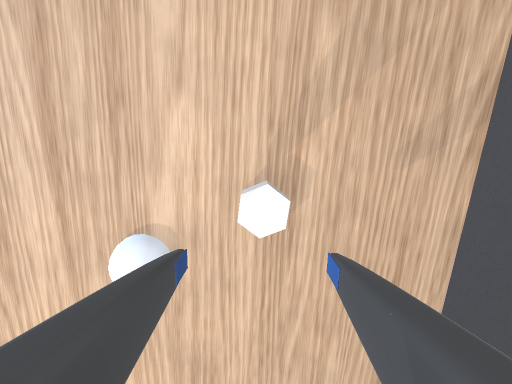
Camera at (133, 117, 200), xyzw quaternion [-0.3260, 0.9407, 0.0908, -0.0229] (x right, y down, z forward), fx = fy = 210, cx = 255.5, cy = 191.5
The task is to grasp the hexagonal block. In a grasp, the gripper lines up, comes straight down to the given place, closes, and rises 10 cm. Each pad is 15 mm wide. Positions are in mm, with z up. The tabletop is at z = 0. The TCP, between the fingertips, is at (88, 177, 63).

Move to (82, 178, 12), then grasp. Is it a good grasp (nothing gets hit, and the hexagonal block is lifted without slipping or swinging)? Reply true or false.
false

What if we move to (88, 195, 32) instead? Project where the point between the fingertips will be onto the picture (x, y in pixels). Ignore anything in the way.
(244, 257)

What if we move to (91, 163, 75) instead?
(265, 251)

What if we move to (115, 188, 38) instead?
(223, 234)
